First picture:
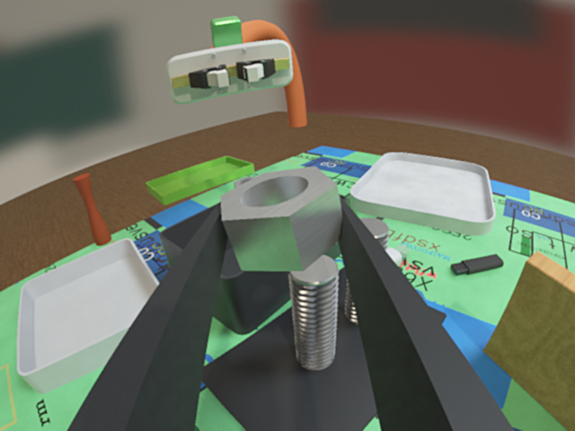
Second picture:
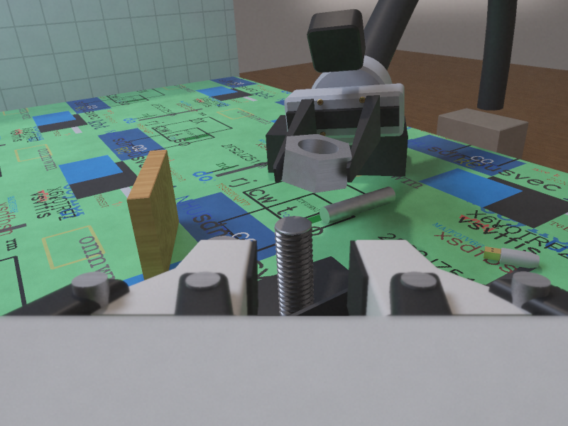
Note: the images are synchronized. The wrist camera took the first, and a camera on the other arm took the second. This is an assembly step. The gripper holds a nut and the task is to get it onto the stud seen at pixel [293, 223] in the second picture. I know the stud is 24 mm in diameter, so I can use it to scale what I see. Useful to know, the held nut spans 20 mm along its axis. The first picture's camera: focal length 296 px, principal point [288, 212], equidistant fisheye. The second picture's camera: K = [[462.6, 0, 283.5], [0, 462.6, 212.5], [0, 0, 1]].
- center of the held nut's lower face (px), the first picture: [287, 238]
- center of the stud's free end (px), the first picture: [313, 267]
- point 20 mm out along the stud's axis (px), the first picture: [312, 230]
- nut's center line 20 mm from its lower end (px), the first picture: [274, 191]
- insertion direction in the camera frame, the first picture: [0.07, 0.89, 0.45]
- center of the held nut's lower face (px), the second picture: [313, 177]
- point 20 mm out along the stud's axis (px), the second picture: [291, 194]
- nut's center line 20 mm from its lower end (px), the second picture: [318, 146]
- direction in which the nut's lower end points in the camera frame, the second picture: [-0.10, 0.87, 0.48]
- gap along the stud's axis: 26 mm
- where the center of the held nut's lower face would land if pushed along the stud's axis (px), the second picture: [314, 214]
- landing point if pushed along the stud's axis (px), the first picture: [291, 289]
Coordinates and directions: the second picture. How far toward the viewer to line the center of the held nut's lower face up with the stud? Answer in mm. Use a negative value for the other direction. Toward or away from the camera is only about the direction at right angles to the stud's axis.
+12
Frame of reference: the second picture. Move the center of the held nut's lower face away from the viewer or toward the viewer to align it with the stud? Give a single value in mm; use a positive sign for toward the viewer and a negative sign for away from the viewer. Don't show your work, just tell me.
+12
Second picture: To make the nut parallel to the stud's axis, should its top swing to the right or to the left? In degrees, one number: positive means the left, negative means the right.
+9
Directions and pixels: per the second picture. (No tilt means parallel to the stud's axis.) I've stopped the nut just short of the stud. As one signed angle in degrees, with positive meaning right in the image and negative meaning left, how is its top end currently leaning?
9°
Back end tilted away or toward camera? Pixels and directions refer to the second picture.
toward
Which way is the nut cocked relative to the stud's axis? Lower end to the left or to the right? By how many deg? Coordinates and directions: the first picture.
right, 9 degrees
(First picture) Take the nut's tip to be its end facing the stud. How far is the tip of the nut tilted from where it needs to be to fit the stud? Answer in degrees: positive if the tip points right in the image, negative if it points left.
+9°
